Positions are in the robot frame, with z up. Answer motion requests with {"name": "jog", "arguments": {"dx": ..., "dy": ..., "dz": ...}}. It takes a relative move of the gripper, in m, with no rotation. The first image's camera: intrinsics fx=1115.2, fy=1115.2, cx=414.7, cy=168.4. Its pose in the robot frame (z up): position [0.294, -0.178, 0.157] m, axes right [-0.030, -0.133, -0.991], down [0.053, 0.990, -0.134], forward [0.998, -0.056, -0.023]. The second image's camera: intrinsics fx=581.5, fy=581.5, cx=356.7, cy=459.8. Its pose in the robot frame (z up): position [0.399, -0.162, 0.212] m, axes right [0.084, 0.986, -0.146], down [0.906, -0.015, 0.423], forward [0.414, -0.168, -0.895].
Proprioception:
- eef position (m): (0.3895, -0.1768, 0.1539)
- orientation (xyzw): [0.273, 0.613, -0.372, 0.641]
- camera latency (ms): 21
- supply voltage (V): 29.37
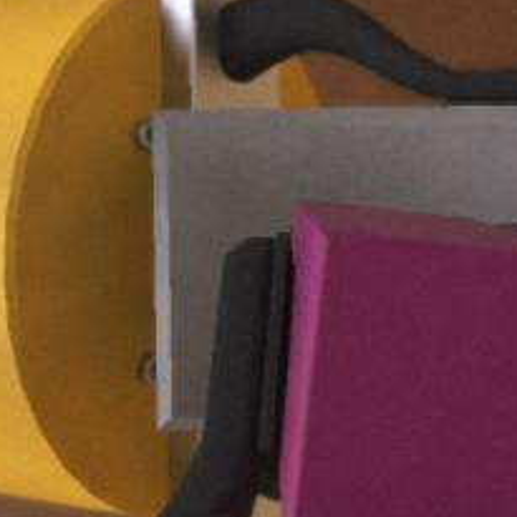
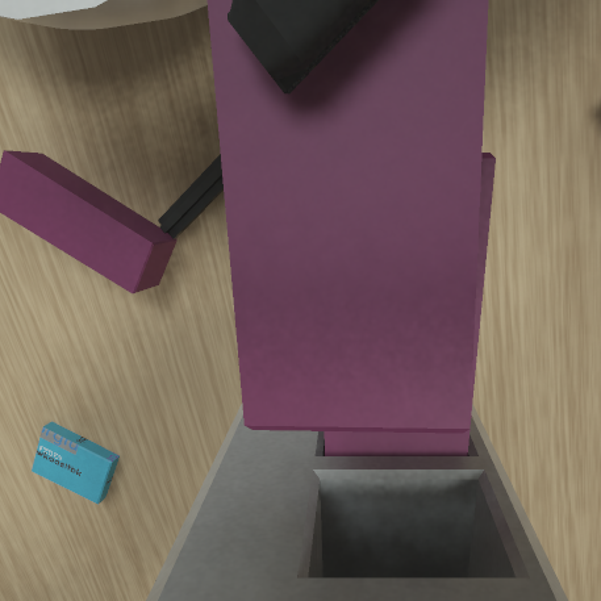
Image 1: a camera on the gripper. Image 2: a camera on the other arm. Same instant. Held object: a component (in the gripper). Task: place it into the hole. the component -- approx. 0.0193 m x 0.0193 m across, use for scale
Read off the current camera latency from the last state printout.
21 ms
